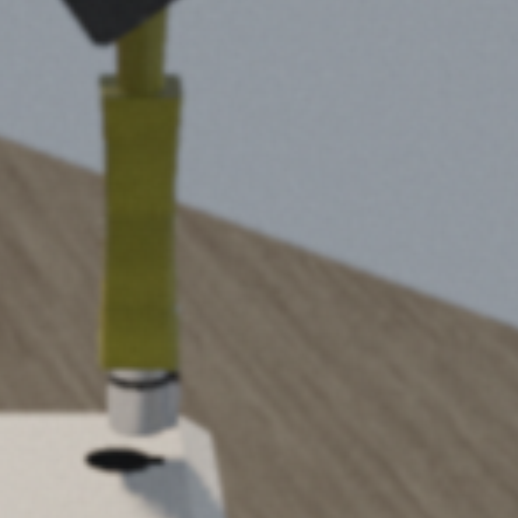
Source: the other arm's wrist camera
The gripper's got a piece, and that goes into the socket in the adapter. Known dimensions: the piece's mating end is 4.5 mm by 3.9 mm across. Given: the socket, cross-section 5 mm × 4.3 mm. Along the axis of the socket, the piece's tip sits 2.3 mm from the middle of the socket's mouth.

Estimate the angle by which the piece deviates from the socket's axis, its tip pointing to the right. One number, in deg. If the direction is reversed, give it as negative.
1
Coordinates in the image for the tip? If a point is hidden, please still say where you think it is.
x=138, y=426
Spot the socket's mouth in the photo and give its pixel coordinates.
x=118, y=460
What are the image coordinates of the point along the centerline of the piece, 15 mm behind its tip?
x=139, y=201
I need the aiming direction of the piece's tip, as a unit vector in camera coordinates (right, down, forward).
[0.01, 0.96, 0.28]
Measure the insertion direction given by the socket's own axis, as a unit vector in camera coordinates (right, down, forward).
[0.00, 0.96, 0.28]
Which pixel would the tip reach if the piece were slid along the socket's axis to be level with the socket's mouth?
x=137, y=460
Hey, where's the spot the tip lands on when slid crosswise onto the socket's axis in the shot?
x=119, y=426
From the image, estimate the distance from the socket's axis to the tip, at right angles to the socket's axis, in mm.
1.2
